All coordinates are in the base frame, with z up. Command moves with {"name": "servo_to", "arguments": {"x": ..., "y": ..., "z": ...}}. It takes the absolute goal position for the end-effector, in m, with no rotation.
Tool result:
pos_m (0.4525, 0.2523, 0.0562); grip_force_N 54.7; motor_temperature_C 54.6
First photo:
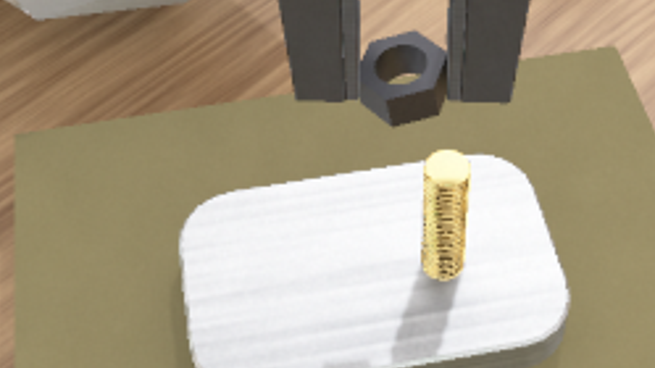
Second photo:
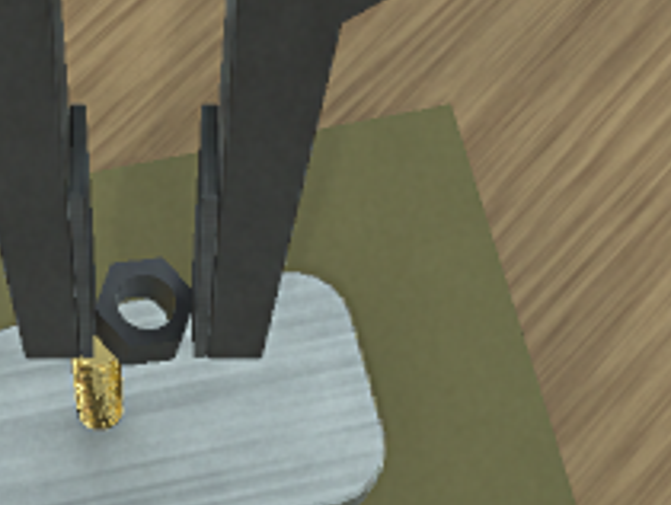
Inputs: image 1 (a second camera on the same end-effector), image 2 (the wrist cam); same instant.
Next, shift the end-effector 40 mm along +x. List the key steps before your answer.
Now at (0.4525, 0.2523, 0.0562)
Move by (0.0400, 0.0000, 0.0000)
x: 0.4525 + 0.0400 = 0.4925
y: 0.2523 + 0.0000 = 0.2523
z: 0.0562 + 0.0000 = 0.0562
=> {"name": "servo_to", "arguments": {"x": 0.4925, "y": 0.2523, "z": 0.0562}}
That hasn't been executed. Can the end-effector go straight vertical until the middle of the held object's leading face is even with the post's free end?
{"name": "servo_to", "arguments": {"x": 0.4525, "y": 0.2523, "z": 0.0458}}
